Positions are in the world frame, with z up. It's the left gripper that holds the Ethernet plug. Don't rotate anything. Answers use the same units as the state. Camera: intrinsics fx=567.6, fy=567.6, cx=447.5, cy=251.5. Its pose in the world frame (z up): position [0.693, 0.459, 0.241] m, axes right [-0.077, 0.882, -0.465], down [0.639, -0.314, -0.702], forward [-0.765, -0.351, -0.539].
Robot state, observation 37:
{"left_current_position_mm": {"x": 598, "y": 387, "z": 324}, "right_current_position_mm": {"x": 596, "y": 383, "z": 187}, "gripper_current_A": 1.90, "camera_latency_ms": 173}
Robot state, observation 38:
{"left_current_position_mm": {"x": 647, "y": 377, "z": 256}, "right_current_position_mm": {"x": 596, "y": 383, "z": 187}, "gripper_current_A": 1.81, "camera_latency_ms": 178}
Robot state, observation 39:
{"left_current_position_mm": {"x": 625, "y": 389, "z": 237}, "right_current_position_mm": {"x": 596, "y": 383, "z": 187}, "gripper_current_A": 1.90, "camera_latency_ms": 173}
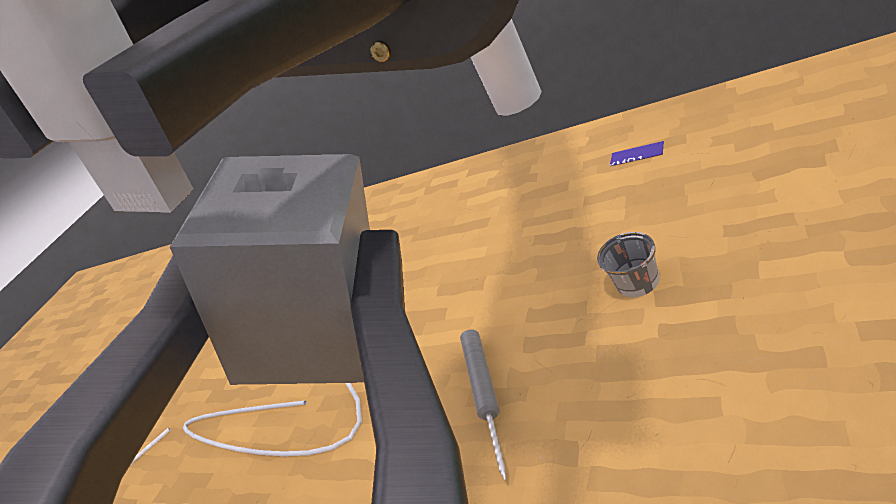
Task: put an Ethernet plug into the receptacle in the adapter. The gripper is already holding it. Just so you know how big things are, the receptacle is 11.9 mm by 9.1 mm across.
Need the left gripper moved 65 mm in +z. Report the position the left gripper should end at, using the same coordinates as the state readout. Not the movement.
{"x": 625, "y": 389, "z": 302}
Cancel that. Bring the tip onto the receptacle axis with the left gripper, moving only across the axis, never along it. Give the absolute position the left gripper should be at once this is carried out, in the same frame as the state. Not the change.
{"x": 605, "y": 398, "z": 232}
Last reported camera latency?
173 ms
